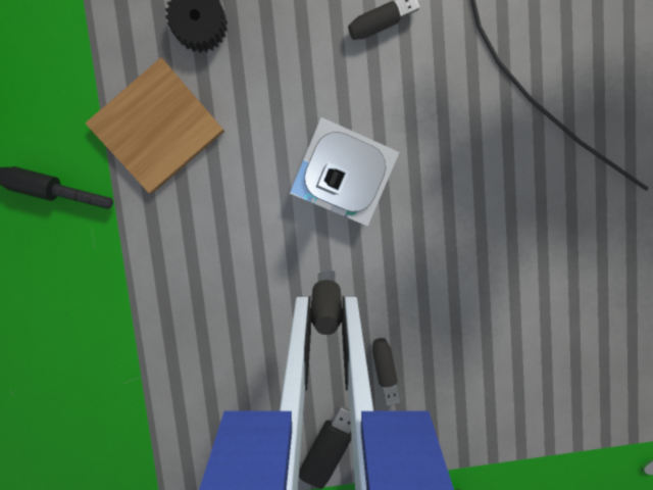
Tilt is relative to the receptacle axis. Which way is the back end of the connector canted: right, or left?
It's canted left.
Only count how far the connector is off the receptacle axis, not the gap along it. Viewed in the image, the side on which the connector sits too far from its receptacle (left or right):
Left
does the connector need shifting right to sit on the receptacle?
yes
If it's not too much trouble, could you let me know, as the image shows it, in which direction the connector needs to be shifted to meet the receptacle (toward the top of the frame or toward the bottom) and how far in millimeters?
Toward the top of the frame, 44.0 mm
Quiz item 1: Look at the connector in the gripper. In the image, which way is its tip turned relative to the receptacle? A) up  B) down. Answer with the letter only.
A
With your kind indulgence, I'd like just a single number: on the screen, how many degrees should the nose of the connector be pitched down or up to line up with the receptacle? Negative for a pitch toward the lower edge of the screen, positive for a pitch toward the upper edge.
-14°
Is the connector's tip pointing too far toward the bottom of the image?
No
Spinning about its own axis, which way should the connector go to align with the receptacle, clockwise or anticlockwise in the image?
It should go clockwise.
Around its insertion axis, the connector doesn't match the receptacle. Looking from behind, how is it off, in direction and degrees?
Counter-clockwise by 23°
